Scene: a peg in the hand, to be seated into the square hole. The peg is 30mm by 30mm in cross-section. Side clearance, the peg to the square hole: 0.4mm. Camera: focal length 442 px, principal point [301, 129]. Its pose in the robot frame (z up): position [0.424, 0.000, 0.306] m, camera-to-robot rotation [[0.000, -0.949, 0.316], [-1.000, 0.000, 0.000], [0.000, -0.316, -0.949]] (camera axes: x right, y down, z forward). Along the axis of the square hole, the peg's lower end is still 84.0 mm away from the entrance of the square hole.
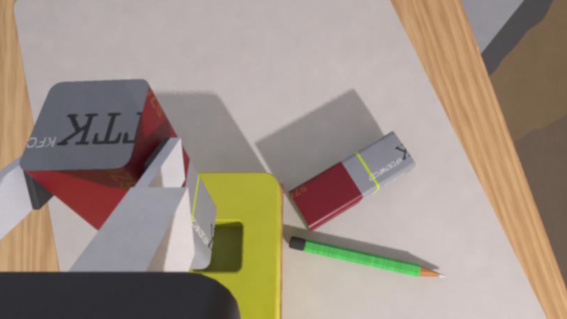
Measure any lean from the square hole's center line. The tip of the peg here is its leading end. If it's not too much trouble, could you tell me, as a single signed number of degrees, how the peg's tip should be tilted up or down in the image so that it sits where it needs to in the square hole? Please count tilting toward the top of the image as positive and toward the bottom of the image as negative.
+15°
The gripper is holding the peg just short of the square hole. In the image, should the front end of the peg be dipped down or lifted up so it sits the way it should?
up
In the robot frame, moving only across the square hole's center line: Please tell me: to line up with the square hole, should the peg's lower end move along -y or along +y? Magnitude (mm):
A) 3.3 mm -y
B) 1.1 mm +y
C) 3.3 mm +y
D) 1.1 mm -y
D
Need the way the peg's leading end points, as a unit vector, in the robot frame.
[-0.27, -0.07, -0.96]
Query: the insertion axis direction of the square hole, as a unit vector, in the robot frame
[0.00, 0.00, -1.00]
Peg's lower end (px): [180, 235]
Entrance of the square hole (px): [217, 245]
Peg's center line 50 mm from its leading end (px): [137, 183]
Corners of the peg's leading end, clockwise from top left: [153, 204], [217, 202], [209, 268], [139, 269]
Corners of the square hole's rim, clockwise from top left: [194, 220], [243, 220], [240, 271], [190, 271]
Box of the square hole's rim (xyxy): [190, 220, 243, 271]
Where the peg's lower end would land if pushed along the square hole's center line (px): [215, 247]
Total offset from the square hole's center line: 1.4 mm
